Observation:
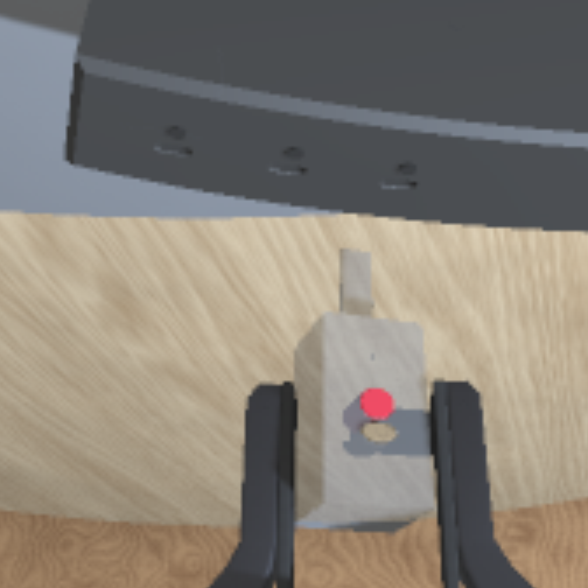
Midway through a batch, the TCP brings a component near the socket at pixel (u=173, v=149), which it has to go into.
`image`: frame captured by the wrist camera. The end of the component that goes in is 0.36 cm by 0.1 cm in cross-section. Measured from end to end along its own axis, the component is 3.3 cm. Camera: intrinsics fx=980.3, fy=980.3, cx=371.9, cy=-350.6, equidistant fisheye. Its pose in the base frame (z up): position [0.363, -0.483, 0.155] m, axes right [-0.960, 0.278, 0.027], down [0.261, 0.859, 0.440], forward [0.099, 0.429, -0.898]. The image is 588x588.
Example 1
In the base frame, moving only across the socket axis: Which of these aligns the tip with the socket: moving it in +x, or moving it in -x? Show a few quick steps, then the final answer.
Move right ≈ -21.2 mm, along [-0.93, 0.38, 0.00]
Move away from the camera ≈ -9.8 mm, along [0.38, 0.93, 0.00]
x: -21.2 × -0.93 + -9.8 × 0.38 = 16.0 mm
=> +x

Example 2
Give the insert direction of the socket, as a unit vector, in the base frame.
[0.00, 0.00, -1.00]

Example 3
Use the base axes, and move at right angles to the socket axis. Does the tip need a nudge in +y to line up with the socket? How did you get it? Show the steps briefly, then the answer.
Move right ≈ -21.2 mm, along [-0.93, 0.38, 0.00]
Move away from the camera ≈ -9.8 mm, along [0.38, 0.93, 0.00]
y: -21.2 × 0.38 + -9.8 × 0.93 = -17.2 mm
=> No

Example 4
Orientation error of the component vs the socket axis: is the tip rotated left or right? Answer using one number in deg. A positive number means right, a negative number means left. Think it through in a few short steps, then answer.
Tip at [355, 252]
30 mm back along its center line: [360, 489]
If it were straight, that would be at [360, 491]
The difference has a component of 0.8 px left
At about 10.2 px/mm, that's 0.8 / 10.2 = 0.1 mm
Its tail end leans asin(0.1 / 30) = 0° that way
=> 0

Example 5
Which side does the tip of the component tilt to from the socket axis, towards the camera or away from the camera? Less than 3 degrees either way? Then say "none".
none

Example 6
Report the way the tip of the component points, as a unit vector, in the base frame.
[0.01, 0.03, -1.00]

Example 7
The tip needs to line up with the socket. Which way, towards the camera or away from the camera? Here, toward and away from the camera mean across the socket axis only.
Towards

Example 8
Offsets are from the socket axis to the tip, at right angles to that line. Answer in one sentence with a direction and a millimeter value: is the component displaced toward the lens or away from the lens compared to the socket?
It is displaced 9.8 mm away from the lens.

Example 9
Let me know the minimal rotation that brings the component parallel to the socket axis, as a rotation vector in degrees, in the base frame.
[-1, 0, 0]

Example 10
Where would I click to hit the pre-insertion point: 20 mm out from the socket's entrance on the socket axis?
[152, 303]

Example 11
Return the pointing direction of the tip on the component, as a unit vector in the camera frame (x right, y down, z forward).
[-0.03, -0.42, 0.91]

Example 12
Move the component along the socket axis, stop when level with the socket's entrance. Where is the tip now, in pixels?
[354, 206]
